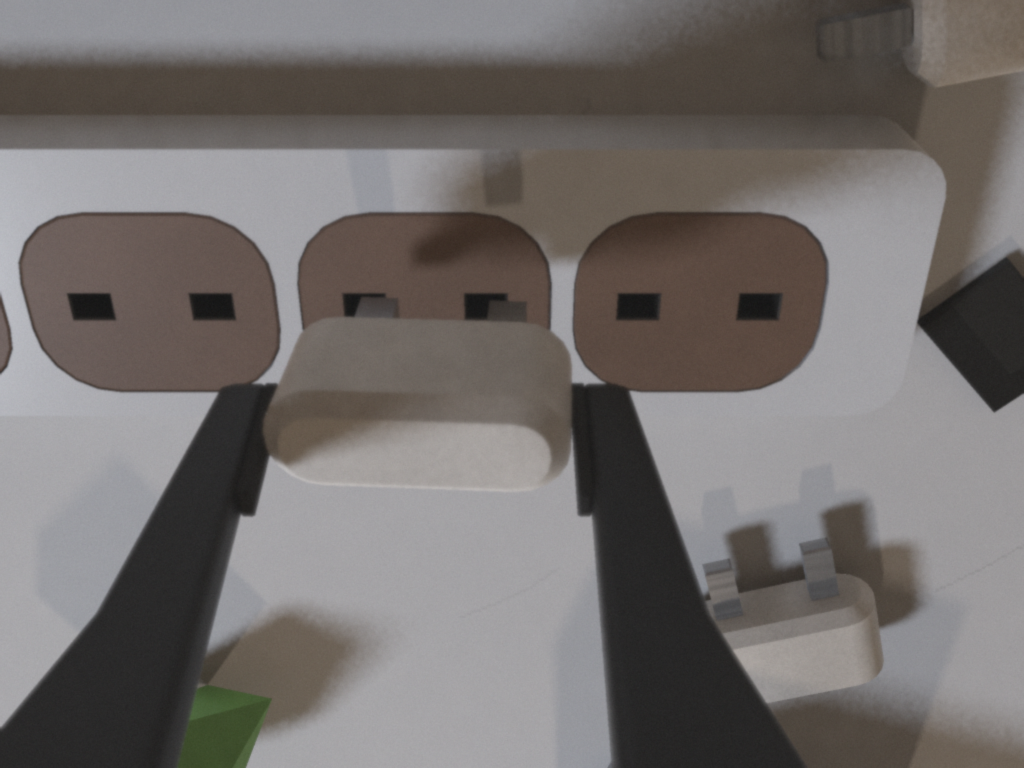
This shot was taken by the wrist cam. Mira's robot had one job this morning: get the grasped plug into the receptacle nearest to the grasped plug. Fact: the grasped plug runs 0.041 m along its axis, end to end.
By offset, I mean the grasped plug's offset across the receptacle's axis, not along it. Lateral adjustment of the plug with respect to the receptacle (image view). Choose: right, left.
Left
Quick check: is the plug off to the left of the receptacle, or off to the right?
It's off to the right.
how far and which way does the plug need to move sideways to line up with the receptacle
3.4 mm left
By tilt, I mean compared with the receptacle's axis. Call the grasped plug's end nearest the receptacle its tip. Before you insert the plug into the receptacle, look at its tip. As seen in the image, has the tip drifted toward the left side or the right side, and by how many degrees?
The right side, 3 degrees
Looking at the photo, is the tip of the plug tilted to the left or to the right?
To the right.
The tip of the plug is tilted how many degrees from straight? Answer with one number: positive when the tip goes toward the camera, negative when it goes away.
+3°
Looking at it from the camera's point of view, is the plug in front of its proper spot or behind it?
front
